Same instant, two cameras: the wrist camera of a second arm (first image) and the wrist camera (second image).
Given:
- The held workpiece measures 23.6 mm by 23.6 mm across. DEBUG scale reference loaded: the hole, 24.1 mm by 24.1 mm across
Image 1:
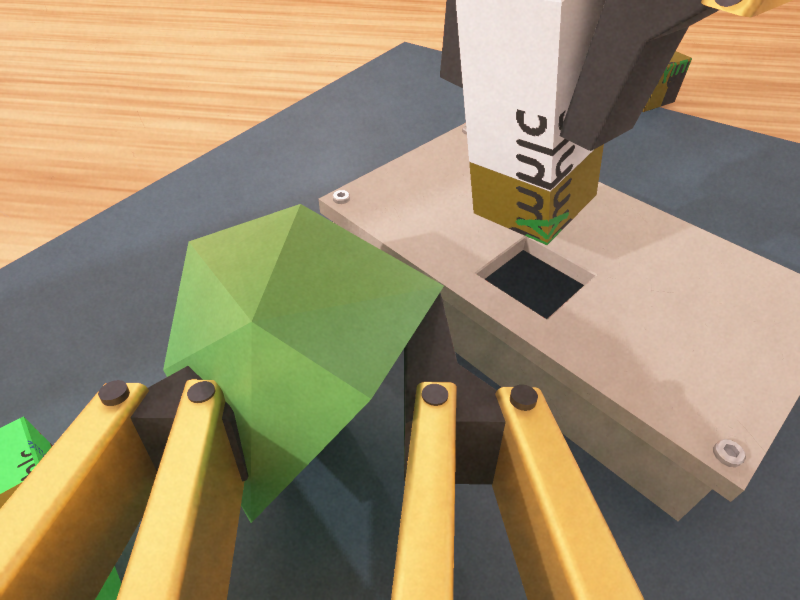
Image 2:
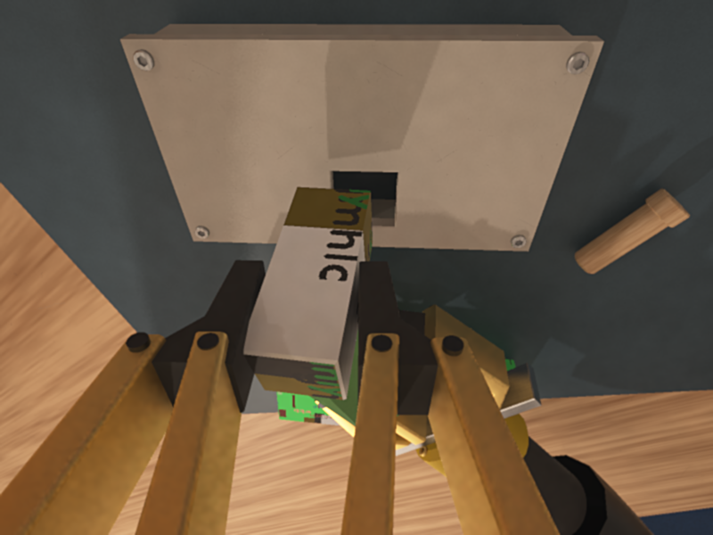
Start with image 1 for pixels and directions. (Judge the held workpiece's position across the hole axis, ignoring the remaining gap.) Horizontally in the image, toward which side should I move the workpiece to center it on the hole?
The right.
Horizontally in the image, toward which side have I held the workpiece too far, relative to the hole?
The left.
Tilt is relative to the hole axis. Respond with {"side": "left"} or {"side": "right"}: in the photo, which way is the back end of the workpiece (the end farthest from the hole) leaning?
{"side": "left"}
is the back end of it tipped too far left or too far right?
left
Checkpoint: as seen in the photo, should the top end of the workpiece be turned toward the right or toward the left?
right
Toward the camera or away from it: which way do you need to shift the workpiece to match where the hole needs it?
Toward
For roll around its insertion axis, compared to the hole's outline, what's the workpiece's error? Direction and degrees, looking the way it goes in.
Counterclockwise 2°
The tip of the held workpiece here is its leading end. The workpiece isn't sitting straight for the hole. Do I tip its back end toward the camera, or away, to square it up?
Away
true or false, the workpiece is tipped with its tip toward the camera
false
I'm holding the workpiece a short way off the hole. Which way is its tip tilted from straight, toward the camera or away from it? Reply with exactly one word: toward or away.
away
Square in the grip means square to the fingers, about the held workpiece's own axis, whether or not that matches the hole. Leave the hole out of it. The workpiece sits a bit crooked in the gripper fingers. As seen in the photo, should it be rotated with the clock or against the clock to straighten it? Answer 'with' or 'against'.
with
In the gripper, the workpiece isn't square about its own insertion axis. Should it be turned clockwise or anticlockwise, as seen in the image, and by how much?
clockwise, 3°
